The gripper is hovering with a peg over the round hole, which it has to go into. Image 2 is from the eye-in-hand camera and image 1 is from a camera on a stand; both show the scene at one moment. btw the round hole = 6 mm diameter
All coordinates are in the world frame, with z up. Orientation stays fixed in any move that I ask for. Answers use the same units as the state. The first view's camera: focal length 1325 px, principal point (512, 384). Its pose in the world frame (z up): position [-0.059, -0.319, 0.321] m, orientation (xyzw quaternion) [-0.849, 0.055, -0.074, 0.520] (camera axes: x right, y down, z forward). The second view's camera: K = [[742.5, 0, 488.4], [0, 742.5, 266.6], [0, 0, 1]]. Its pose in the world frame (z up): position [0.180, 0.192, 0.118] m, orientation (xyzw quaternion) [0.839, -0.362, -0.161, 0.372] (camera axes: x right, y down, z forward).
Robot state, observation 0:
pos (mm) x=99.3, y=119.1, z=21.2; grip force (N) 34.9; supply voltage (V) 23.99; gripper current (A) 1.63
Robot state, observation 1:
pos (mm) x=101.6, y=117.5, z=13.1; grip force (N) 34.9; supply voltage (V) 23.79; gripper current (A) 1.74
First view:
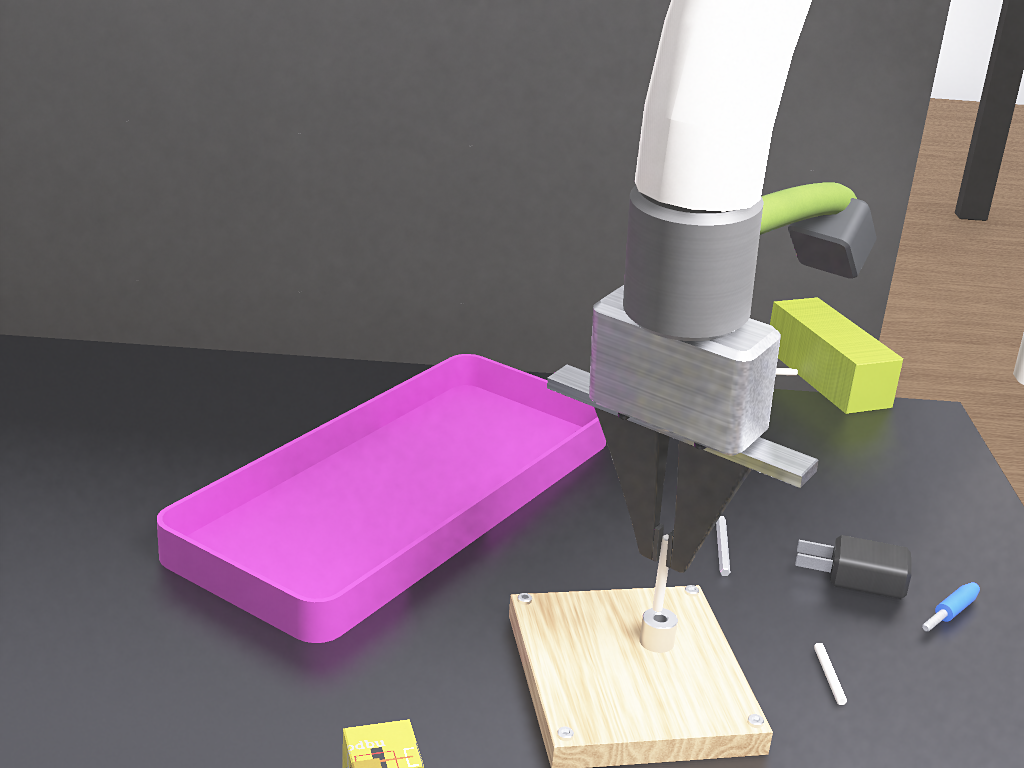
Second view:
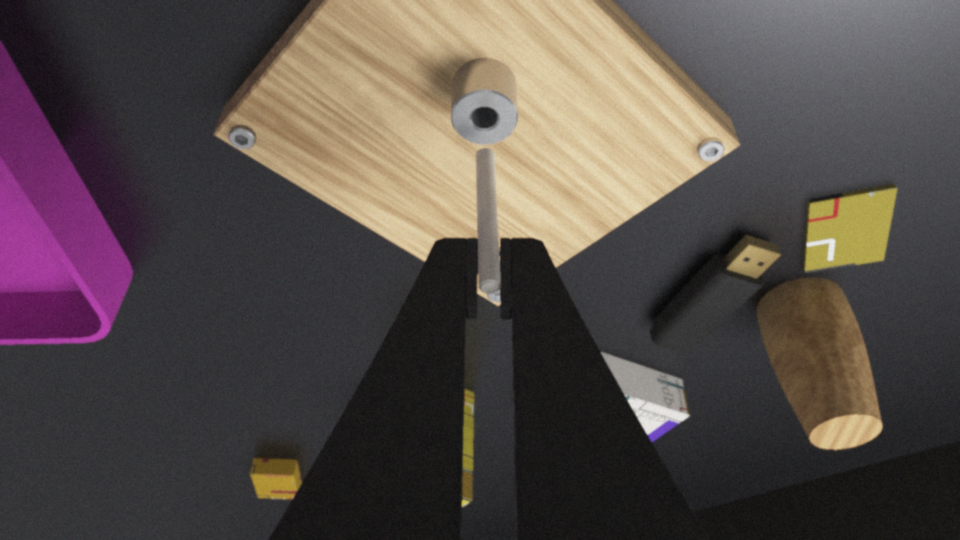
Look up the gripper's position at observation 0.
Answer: x=99.3, y=119.1, z=21.2
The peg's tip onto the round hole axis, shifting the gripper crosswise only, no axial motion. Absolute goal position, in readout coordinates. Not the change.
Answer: x=104.7, y=120.6, z=13.1
